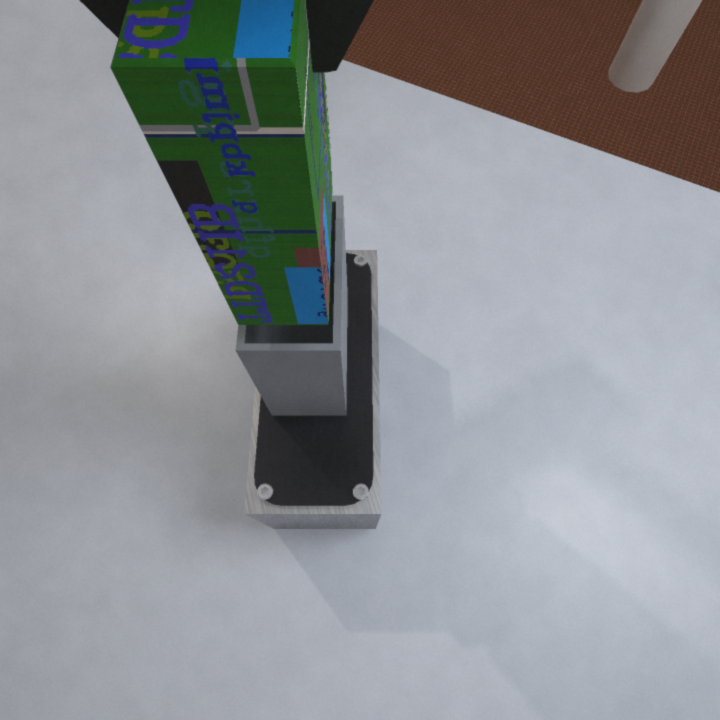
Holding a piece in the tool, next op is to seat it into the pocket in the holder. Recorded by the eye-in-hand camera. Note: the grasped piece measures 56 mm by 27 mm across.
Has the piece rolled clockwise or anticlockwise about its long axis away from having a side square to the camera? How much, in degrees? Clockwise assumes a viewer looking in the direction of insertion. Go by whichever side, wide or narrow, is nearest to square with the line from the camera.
13° clockwise
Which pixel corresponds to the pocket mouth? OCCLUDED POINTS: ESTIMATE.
(293, 267)
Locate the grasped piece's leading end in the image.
(289, 248)
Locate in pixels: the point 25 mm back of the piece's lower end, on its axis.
(277, 193)
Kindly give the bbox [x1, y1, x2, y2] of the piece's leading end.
[241, 182, 330, 323]
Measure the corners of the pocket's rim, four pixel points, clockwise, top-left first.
(258, 201), (336, 201), (332, 343), (244, 343)
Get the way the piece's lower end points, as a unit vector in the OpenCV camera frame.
[0.00, 0.39, 0.92]
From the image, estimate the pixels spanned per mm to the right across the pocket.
2.9
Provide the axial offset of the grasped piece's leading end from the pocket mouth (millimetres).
11
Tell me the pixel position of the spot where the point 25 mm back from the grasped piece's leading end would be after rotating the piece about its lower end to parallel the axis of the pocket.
(277, 193)
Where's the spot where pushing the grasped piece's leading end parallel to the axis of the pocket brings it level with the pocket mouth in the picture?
(293, 267)
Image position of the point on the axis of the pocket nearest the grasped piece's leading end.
(289, 247)
